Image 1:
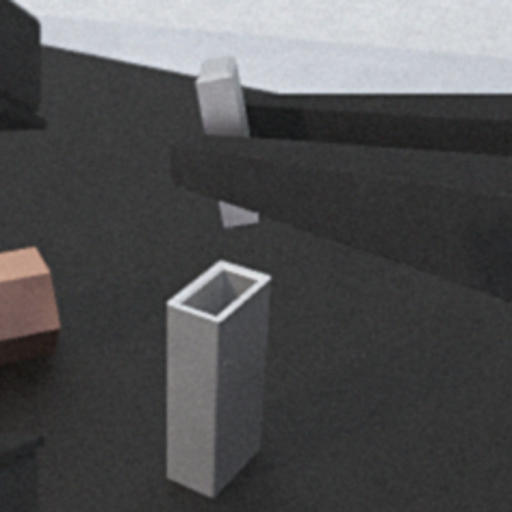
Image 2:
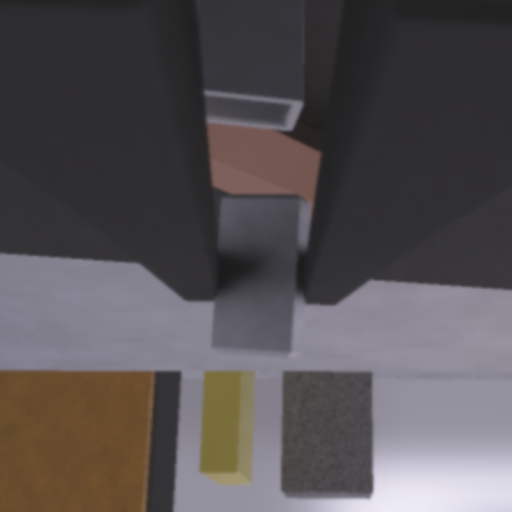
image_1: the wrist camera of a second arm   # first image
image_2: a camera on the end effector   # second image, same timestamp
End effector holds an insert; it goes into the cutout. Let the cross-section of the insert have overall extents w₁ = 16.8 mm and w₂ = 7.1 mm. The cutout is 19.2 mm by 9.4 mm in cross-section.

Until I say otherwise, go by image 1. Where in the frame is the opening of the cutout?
(220, 290)
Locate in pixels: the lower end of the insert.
(243, 215)
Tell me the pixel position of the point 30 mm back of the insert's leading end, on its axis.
(217, 76)
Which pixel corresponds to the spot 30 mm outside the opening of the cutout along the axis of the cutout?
(223, 169)
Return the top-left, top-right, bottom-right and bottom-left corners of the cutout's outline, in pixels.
(179, 302), (223, 267), (259, 278), (215, 315)
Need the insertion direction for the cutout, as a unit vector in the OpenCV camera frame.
[0.03, 0.86, 0.50]
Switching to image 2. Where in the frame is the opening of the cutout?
(244, 111)
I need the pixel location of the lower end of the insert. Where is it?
(266, 196)
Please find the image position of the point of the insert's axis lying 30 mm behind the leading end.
(257, 344)
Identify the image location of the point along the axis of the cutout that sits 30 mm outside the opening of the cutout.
(240, 240)
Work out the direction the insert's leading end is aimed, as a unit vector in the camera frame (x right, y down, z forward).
[0.06, -0.99, 0.08]
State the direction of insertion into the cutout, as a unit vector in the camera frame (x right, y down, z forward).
[0.01, -0.95, 0.32]
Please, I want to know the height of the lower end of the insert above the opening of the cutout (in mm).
22.8 mm
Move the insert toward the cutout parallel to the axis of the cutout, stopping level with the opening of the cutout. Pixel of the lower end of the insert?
(269, 96)
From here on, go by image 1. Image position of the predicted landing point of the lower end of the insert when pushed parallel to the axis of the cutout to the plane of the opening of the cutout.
(239, 308)
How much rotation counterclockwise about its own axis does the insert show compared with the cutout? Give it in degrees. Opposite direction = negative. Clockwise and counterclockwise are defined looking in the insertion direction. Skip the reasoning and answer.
28
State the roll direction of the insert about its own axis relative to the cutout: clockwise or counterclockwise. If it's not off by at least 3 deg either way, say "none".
Counterclockwise
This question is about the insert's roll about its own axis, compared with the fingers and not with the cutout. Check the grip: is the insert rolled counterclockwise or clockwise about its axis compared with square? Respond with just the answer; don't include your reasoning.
Counterclockwise
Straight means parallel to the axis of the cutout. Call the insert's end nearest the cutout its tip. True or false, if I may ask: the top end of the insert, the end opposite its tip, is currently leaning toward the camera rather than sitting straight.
False
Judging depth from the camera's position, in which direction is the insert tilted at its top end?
Away from the camera's position
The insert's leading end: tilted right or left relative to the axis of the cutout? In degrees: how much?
Right, 12 deg
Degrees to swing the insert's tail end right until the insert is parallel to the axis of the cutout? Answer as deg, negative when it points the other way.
12
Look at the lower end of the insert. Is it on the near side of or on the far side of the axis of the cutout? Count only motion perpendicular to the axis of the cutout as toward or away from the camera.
Near side
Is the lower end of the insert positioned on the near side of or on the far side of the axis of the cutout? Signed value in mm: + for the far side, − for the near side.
-7.3
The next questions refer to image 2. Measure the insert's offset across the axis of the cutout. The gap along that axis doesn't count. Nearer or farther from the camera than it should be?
nearer
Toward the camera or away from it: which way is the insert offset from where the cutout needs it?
Toward
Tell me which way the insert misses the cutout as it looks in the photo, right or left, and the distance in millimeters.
Right, 5.1 millimeters
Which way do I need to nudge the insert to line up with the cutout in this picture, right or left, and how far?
Left, 5.1 mm
